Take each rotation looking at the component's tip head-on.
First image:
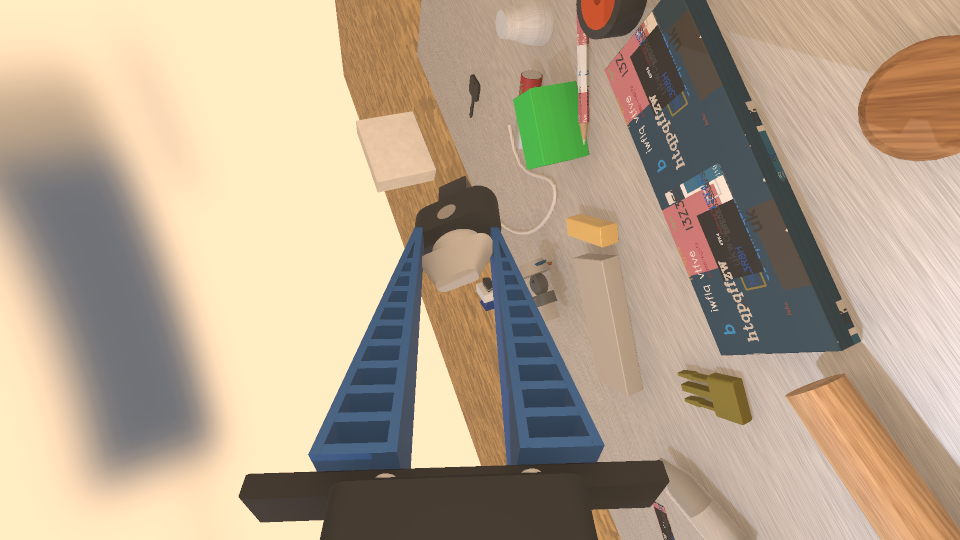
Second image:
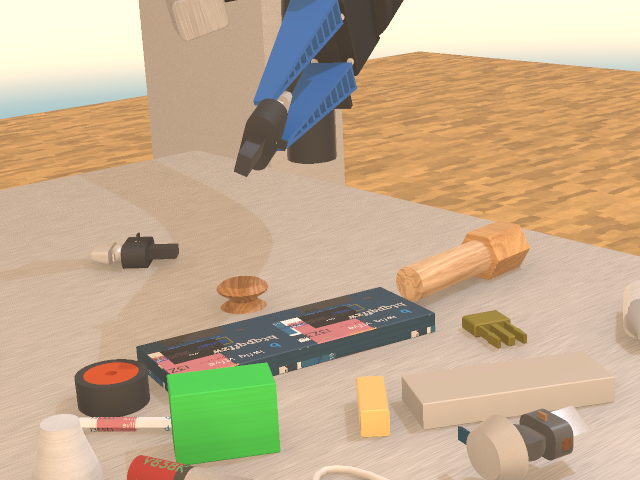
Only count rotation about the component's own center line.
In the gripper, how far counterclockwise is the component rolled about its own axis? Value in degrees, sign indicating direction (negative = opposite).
-27
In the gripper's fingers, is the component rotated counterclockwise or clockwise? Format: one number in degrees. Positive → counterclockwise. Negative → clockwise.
-27
